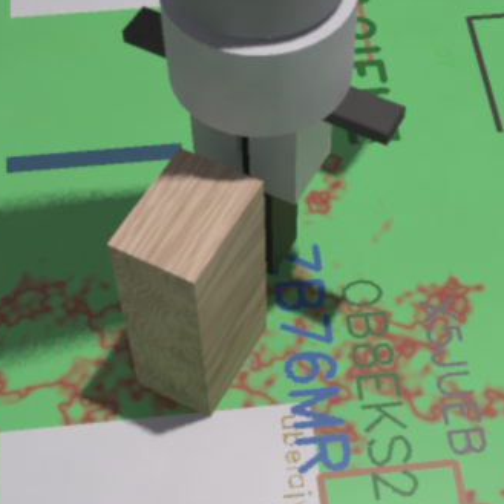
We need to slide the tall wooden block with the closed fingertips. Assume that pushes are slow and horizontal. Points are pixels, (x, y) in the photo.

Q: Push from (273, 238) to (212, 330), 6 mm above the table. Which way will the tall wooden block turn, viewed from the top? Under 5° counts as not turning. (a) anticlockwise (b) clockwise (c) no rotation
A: c
